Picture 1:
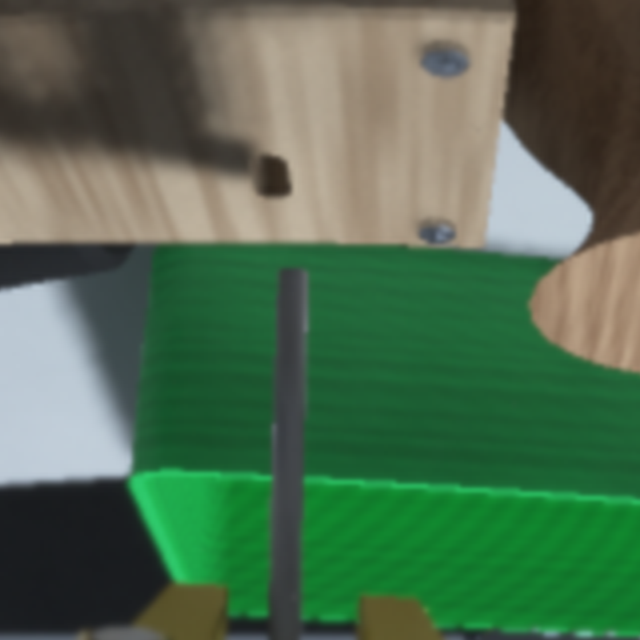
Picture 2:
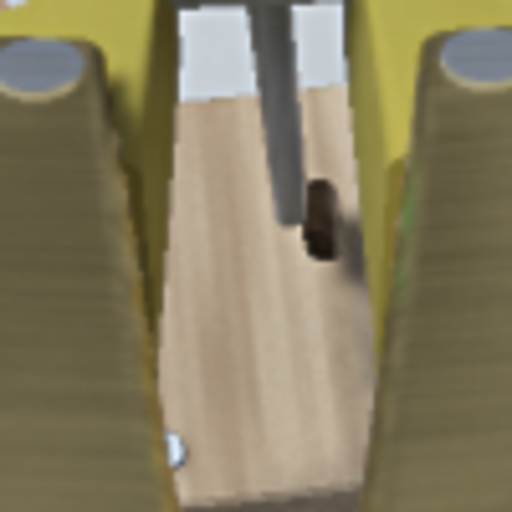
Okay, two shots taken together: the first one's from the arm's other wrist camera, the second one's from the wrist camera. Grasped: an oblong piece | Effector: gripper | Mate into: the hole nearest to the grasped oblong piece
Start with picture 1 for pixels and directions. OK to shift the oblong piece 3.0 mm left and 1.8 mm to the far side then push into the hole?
Not yet. Swing the oblong piece's rear end 2° left, pivoting on its tip. Turn it 6° counterclockwise, as seen from its rear end. Then make that move, and slide it straight in.

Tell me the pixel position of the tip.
(292, 285)

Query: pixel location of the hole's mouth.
(270, 177)

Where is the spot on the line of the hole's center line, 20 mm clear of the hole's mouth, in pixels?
(255, 358)

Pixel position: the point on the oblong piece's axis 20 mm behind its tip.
(287, 484)

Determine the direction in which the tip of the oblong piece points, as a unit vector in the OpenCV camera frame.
[0.01, -0.98, 0.18]

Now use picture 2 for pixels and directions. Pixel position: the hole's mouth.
(321, 220)

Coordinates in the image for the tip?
(290, 188)

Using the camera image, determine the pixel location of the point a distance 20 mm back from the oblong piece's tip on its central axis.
(279, 92)

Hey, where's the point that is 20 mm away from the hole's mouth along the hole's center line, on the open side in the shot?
(325, 137)

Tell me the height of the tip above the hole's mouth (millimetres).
12.8

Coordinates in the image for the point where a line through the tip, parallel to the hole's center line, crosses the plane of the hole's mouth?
(290, 237)

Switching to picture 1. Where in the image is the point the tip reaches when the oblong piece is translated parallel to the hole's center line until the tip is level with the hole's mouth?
(301, 170)

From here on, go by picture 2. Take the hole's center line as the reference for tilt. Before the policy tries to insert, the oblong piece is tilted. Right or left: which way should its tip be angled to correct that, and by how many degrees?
Left, 2 degrees

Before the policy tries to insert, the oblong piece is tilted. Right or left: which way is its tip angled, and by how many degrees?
Right, 2 degrees
